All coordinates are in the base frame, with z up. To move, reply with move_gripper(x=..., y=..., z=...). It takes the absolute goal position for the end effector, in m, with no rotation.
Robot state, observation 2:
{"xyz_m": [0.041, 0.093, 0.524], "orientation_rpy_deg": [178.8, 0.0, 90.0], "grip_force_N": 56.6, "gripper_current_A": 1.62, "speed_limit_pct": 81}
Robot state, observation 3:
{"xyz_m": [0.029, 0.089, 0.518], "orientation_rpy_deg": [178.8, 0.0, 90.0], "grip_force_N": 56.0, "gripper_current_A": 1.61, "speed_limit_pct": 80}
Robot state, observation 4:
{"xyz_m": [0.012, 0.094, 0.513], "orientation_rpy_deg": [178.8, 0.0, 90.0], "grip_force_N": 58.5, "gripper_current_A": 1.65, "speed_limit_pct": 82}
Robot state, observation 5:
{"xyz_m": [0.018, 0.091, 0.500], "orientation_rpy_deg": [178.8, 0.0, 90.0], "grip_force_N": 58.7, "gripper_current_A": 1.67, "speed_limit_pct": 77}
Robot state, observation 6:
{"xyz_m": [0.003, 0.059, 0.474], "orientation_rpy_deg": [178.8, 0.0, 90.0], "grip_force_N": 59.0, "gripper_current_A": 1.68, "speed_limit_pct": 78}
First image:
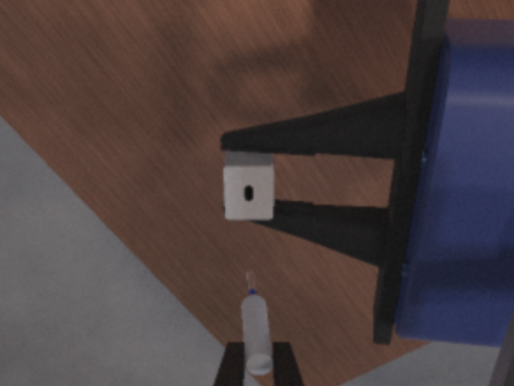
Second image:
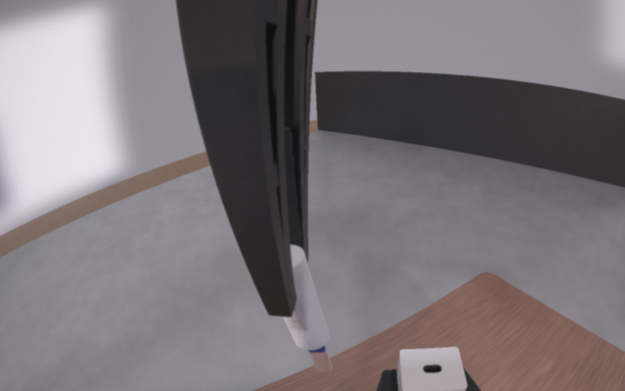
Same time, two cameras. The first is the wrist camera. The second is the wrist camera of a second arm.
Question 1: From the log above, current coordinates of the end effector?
[0.003, 0.059, 0.474]
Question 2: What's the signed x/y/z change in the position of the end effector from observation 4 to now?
[-0.009, -0.035, -0.039]
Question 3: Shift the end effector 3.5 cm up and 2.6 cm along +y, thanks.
move_gripper(x=0.003, y=0.085, z=0.509)
